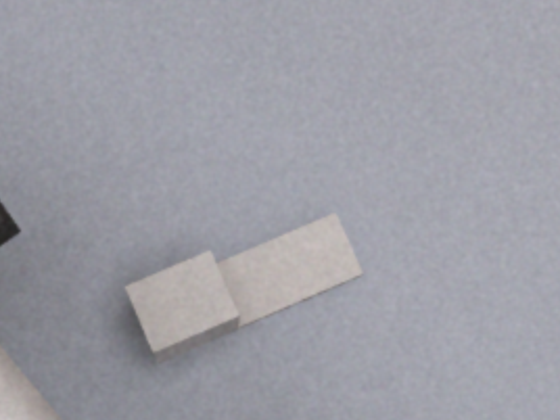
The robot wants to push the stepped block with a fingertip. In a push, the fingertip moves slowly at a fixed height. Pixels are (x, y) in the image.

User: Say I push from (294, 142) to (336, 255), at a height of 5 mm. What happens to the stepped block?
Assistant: It slides, and turns clockwise by about 20° (seen from above).
